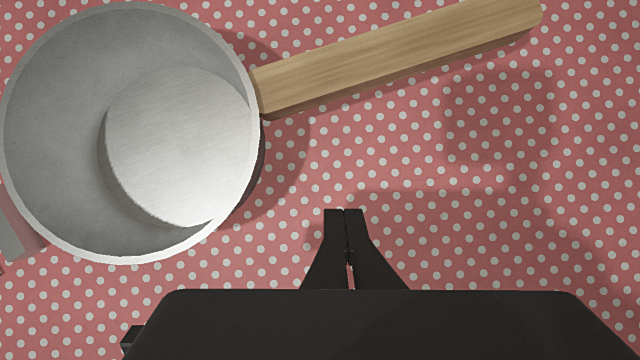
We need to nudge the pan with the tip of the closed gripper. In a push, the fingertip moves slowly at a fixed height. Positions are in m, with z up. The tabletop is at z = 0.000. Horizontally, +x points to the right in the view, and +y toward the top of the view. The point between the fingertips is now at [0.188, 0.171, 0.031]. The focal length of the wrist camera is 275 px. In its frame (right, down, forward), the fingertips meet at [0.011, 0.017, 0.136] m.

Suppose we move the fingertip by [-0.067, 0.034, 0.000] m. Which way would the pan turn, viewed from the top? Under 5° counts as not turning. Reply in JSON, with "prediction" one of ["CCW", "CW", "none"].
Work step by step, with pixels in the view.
The push goes from [342, 214] to [208, 146].
In the view, it goes mostly left.
The center of mass is at [185, 134]. Projected to the push's height, it's at [172, 129].
The push's line passes through the center of mass.
Pushing left, through the center of mass, slides it with almost no turn.
Answer: {"prediction": "none"}
